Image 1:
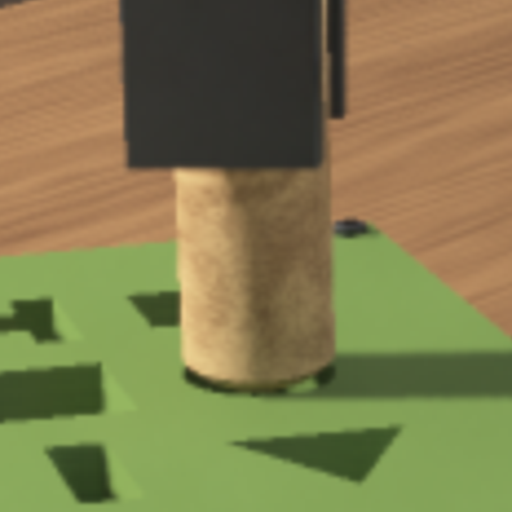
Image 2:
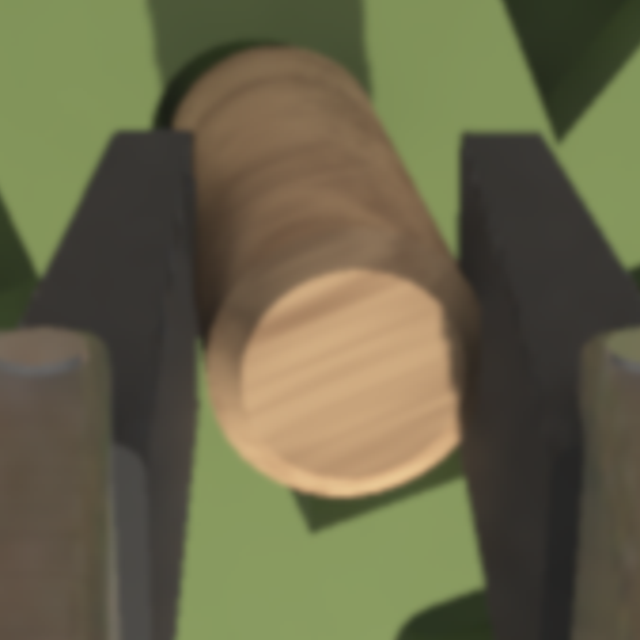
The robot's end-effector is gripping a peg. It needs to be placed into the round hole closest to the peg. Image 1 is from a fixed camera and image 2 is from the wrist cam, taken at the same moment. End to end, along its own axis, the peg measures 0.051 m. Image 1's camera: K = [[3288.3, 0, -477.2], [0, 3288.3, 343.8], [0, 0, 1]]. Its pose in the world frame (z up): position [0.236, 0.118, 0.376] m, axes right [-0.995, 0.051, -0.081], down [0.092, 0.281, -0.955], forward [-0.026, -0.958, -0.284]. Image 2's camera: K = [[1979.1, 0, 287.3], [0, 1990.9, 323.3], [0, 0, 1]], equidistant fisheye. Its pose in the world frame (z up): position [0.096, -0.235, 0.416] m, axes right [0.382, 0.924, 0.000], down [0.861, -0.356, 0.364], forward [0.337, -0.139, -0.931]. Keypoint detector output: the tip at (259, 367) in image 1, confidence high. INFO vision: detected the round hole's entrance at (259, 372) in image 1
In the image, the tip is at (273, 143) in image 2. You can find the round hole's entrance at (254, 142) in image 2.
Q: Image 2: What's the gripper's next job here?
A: Swing the peg's back end 5.9 deg left, pivoting on its tip. Shift the peg 1.6 mm left. Then slide it straight in.

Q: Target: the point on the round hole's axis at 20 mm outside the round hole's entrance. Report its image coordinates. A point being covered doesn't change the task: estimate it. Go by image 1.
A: (256, 212)

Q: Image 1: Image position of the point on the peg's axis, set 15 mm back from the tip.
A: (255, 250)

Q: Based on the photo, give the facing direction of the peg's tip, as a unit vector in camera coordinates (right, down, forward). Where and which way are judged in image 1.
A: [0.12, 0.92, 0.37]

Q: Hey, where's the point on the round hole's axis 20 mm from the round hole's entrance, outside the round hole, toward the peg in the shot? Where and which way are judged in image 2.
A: (250, 216)

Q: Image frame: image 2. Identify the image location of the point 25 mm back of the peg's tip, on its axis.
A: (306, 239)

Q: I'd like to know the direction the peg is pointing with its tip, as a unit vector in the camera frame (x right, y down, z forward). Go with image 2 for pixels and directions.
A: [-0.10, -0.36, 0.93]

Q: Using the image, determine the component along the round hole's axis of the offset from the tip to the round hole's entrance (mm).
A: 1.2

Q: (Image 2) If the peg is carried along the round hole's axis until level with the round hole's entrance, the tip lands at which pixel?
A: (273, 139)

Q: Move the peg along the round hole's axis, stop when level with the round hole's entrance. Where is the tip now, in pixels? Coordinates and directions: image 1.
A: (259, 377)
